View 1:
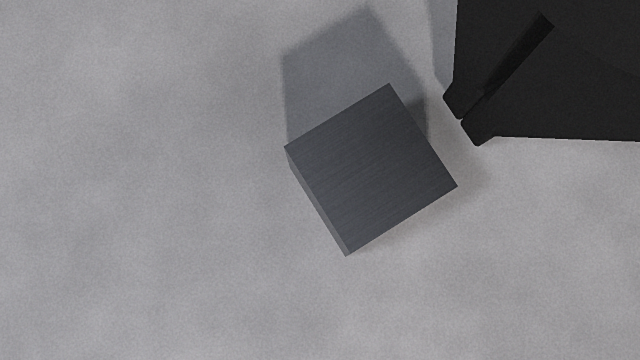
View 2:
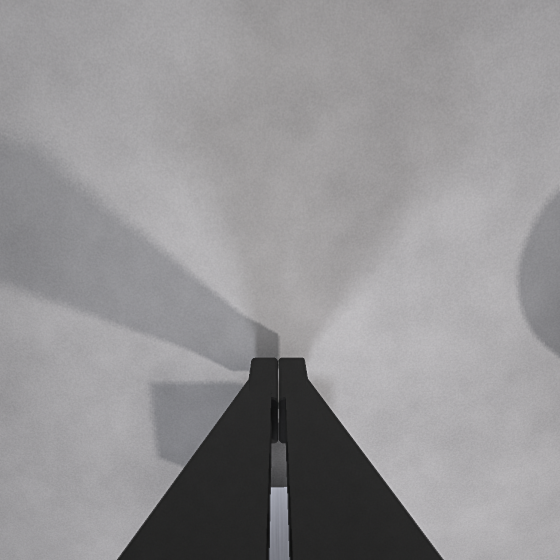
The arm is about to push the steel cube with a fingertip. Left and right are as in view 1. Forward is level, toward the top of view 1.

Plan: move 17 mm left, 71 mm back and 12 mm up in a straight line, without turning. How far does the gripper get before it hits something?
About 28 mm
